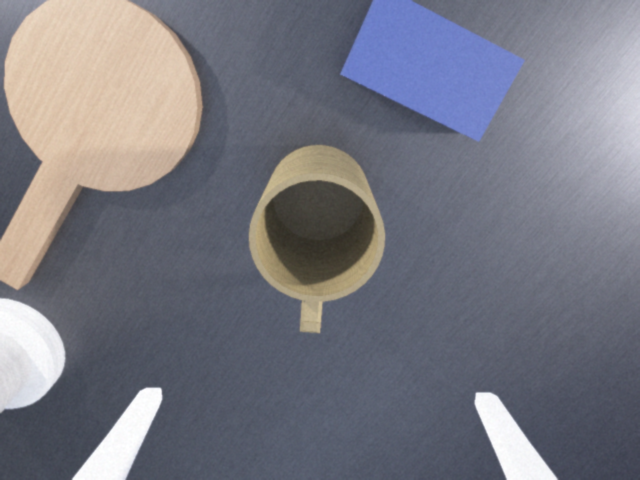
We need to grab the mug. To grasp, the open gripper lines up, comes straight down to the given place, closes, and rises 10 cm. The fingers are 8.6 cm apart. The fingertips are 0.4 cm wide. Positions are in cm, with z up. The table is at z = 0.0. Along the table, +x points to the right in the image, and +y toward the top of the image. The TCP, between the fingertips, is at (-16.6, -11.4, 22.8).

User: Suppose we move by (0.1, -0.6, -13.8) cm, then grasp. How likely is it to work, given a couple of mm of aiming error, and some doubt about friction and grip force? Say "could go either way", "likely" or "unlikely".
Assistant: likely
